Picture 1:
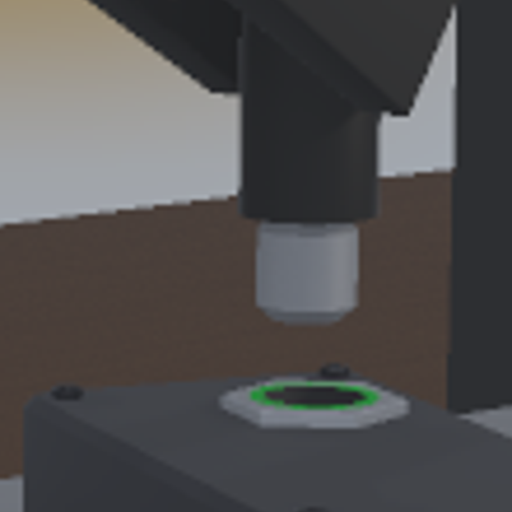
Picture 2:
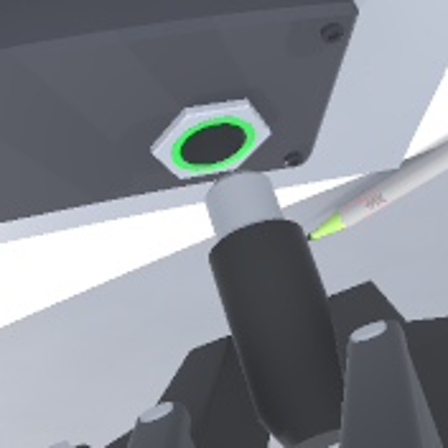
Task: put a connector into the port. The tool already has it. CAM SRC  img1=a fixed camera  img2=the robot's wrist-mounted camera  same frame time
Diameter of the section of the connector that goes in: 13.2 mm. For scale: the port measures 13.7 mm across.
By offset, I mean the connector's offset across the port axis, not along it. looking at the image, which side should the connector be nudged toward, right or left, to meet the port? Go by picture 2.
left
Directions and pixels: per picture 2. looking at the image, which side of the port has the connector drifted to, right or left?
right
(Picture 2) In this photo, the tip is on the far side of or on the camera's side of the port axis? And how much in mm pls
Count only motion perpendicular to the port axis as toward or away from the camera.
0.3 mm to the camera's side
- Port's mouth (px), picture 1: (314, 396)
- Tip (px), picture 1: (306, 317)
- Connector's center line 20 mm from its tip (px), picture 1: (308, 168)
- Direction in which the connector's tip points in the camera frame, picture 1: [0.01, 0.98, 0.21]
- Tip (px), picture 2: (235, 184)
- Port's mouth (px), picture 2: (213, 144)
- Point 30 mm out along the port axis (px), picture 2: (257, 276)
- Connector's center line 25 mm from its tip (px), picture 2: (274, 299)
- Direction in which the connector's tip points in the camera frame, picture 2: [-0.31, -0.89, 0.34]
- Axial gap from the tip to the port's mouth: 10.4 mm
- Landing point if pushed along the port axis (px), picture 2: (220, 141)
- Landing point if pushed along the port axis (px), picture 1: (304, 394)
